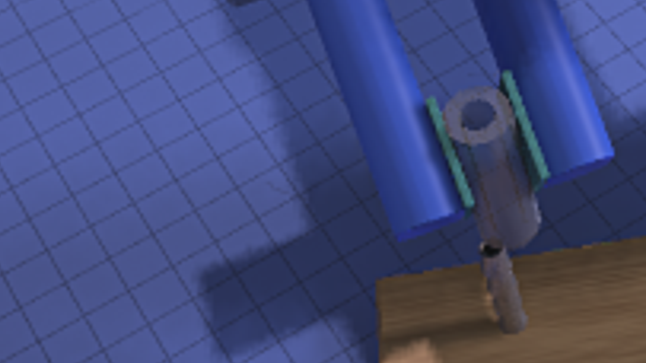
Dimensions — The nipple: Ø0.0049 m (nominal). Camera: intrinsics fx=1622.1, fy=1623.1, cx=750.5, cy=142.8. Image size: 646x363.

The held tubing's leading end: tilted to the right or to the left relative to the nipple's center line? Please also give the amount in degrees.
1 deg right
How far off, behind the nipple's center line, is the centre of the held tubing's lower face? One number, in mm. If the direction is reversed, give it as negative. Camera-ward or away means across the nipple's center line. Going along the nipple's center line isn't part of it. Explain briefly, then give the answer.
Leading end at (509, 223), nipple at (491, 247)
Gap along the axis ≈ 2.0 mm
Pushed straight on, it lands at (511, 230)
Its miss has a component of 11.5 px away from the viewer
Scale that way ≈ 5.24 px/mm
Offset = 11.5 / 5.24 = 2.2 mm
So: 2.2
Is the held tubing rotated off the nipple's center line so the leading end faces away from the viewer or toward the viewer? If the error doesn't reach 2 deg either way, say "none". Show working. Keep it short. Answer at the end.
If it were straight, the held tubing would be seen about 34° from end-on
It's seen about 31° from end-on
Its back end leans 34 - 31 = 3° toward the viewer, so its leading end points away from the viewer
So: away
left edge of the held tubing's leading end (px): (479, 232)
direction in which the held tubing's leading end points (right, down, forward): [0.02, 0.53, 0.85]
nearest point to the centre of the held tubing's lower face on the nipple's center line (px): (489, 241)
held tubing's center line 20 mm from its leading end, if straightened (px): (490, 152)
